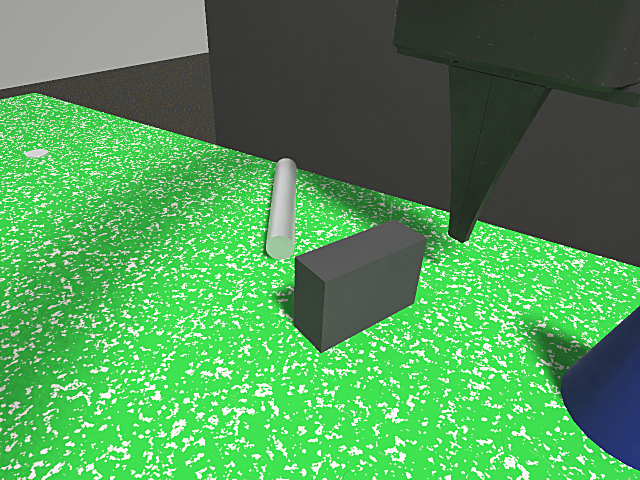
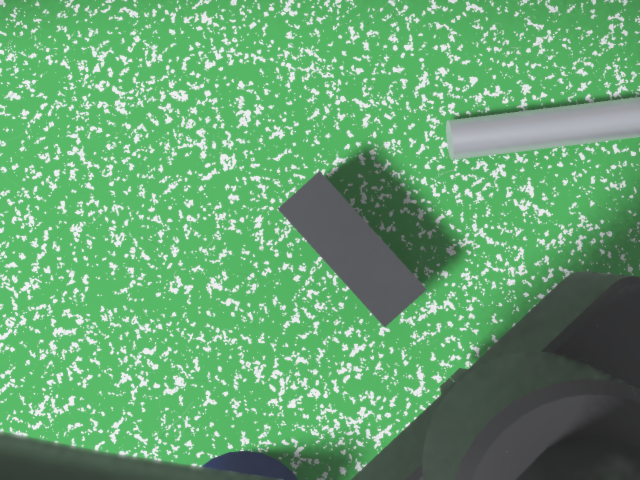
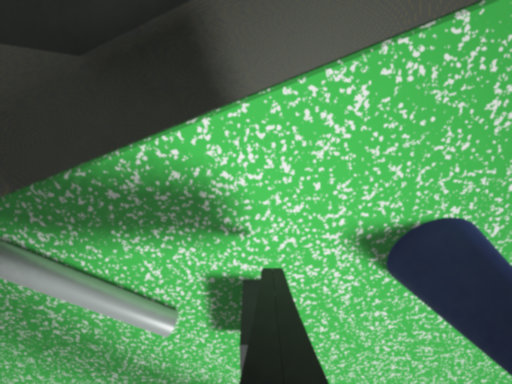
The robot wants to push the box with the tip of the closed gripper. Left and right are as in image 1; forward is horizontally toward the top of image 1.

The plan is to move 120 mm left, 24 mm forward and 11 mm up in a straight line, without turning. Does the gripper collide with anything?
No.
